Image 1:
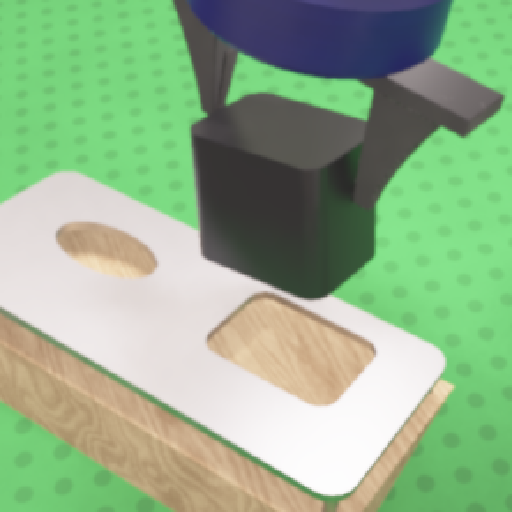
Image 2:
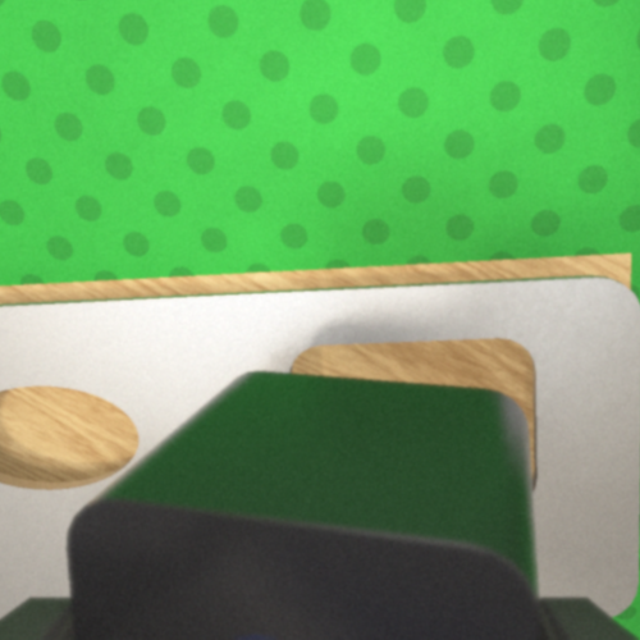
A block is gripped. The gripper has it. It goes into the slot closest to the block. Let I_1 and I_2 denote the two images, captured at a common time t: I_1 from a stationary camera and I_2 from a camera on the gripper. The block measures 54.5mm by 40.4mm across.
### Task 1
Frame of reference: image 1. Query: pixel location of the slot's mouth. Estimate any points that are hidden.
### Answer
(291, 345)

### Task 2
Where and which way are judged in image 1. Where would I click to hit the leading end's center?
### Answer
(287, 252)

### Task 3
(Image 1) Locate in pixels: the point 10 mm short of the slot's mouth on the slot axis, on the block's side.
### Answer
(294, 325)

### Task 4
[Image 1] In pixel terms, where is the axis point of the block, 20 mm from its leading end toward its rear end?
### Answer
(286, 203)

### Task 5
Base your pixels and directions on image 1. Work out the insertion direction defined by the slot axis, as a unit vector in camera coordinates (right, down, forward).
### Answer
[-0.11, 0.83, 0.55]

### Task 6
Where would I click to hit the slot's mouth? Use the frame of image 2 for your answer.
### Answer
(412, 428)

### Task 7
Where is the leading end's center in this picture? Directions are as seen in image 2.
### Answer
(367, 485)

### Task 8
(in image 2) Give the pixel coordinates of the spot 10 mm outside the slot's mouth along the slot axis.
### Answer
(413, 446)

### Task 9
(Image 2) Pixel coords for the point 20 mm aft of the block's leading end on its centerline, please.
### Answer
(342, 545)

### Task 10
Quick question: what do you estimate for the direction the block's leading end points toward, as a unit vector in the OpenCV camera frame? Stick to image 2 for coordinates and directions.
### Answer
[0.24, -0.20, 0.95]

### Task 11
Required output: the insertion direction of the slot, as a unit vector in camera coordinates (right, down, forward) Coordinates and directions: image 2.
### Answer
[0.10, -0.20, 0.97]

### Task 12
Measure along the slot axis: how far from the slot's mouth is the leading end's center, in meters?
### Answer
0.0363 m

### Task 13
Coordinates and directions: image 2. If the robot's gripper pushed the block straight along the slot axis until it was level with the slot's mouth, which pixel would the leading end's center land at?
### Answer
(375, 411)

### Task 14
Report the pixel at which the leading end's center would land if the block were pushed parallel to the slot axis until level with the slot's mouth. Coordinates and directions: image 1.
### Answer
(279, 329)

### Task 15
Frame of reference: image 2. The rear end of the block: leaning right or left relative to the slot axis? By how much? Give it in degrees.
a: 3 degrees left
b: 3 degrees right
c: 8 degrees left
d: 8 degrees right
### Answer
c

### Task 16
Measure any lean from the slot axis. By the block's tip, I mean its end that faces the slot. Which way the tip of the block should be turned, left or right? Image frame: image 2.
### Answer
It should be turned to the left.

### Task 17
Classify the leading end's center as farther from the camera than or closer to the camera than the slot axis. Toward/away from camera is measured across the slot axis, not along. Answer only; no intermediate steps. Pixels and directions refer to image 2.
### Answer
closer

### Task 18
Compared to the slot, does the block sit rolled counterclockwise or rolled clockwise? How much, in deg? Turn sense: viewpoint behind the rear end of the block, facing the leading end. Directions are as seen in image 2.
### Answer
4 degrees clockwise

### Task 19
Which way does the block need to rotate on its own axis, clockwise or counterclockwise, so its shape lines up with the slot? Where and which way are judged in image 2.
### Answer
counterclockwise

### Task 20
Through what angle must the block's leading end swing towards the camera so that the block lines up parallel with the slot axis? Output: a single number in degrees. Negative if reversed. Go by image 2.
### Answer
0

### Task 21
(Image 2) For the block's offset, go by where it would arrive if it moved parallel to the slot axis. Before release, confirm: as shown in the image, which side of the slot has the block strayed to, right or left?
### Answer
Left

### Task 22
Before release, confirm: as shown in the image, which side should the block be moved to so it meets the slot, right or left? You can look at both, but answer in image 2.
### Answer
Right

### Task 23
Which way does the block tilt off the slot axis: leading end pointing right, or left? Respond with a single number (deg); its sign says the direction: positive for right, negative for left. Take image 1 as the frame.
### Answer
7

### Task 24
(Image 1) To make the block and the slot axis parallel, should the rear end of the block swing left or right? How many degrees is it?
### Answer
7 degrees right
